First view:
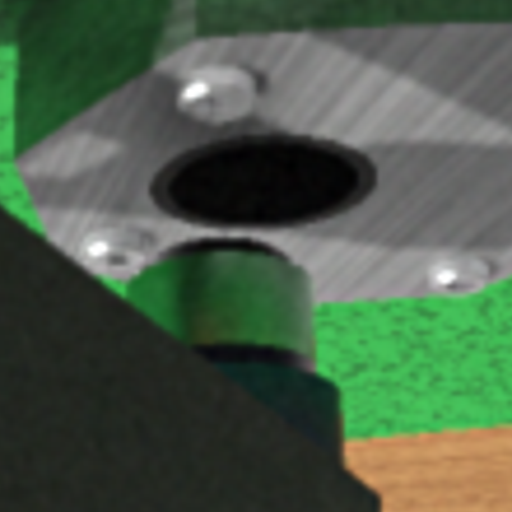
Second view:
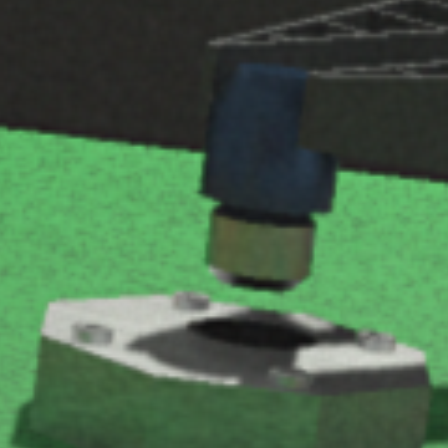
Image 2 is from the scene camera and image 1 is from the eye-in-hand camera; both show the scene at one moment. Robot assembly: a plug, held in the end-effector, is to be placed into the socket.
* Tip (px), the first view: (218, 261)
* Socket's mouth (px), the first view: (263, 185)
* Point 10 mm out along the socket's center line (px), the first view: (268, 280)
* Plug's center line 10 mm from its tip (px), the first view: (220, 360)
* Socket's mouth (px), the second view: (252, 333)
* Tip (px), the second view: (255, 284)
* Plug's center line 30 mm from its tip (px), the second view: (278, 105)
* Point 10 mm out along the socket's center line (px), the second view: (260, 274)
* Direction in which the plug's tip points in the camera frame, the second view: [-0.14, 0.97, 0.18]
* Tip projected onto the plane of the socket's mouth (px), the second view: (249, 327)
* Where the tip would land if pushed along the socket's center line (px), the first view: (215, 191)
